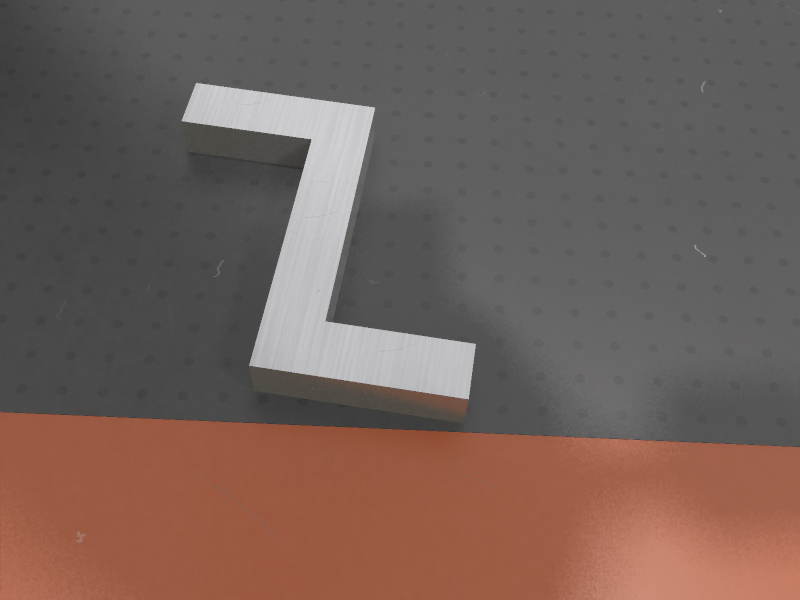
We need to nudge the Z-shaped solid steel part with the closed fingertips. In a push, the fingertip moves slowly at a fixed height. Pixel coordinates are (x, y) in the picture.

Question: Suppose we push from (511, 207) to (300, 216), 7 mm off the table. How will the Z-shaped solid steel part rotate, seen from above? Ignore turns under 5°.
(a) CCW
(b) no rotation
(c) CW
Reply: a
